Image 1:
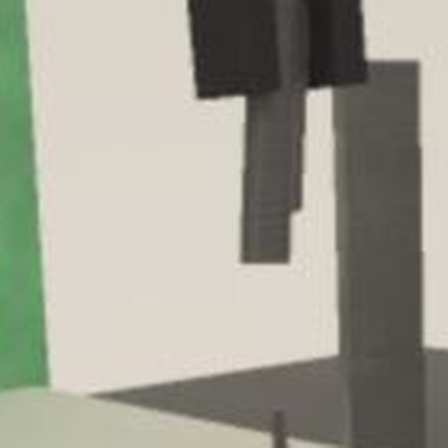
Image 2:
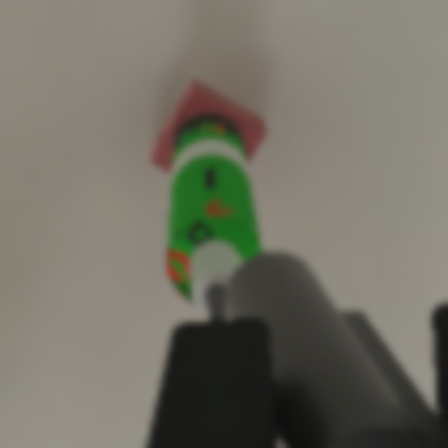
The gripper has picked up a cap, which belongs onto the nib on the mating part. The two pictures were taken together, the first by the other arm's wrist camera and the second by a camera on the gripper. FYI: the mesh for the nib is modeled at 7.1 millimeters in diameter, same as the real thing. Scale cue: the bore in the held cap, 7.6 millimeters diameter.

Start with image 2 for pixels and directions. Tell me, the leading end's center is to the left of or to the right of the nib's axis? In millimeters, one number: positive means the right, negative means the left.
6
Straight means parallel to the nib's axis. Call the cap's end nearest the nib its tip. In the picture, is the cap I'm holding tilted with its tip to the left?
Yes
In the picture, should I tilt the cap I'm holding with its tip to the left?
No
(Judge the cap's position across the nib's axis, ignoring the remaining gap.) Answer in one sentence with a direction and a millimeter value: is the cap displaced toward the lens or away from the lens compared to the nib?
It is displaced 11 mm toward the lens.
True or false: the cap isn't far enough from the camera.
True
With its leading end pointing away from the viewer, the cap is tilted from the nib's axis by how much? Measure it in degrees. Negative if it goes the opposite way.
0
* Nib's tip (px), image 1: [278, 408]
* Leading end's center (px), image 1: [264, 264]
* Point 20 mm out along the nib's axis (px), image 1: [275, 304]
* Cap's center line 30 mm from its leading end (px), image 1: [270, 109]
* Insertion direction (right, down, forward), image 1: [0.05, 0.98, 0.17]
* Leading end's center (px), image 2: [272, 296]
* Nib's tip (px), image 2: [218, 319]
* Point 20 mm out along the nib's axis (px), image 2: [221, 373]
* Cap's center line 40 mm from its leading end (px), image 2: [344, 431]
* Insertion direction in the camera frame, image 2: [-0.03, -0.29, 0.96]
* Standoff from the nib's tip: 27 mm
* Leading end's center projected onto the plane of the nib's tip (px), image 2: [261, 233]
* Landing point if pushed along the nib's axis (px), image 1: [269, 397]
